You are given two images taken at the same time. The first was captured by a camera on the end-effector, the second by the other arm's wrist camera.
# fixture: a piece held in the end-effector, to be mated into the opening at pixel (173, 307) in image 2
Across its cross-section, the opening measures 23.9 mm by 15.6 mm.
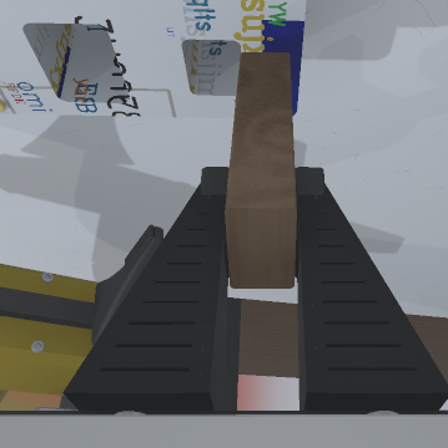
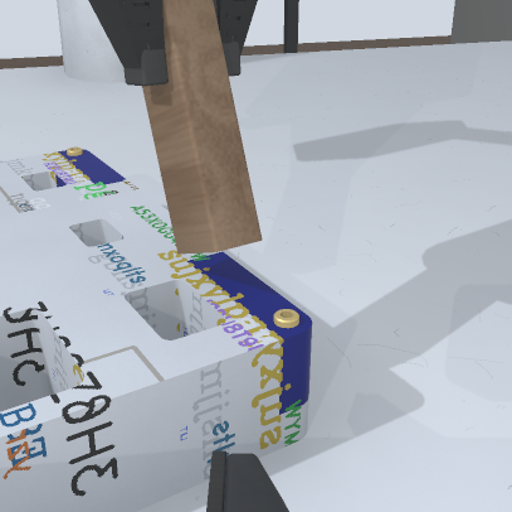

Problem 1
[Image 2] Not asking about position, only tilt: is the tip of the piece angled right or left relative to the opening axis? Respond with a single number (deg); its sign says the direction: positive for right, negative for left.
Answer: 10
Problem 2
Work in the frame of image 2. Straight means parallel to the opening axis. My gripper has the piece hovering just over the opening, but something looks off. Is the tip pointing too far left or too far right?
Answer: Too far right.
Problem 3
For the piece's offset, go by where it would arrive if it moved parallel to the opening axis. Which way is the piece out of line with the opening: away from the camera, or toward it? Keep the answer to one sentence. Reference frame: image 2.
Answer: It is out of line away from the camera.
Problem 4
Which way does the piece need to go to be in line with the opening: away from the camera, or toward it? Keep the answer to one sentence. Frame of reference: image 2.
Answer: It needs to go toward the camera.
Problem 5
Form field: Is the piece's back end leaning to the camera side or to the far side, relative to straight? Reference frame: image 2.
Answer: The back end leans 21° to the far side.
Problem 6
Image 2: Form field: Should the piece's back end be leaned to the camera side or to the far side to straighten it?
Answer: The back end should be leaned 21° to the camera side.
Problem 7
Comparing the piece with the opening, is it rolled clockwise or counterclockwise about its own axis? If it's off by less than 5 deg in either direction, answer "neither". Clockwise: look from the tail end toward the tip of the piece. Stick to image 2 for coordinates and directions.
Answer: neither
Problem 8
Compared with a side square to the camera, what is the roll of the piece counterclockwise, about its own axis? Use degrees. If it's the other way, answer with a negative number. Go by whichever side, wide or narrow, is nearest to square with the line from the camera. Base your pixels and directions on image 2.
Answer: 27
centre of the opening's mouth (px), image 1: (214, 69)
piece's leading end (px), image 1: (265, 88)
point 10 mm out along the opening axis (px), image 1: (211, 98)
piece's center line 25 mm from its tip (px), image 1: (264, 142)
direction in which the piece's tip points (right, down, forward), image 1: [0.00, -0.64, 0.76]
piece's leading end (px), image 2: (218, 247)
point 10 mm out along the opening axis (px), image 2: (171, 268)
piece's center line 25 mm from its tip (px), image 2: (196, 142)
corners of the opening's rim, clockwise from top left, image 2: (121, 294), (180, 278), (230, 322), (165, 342)
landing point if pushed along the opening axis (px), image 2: (219, 283)
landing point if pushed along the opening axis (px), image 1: (266, 59)
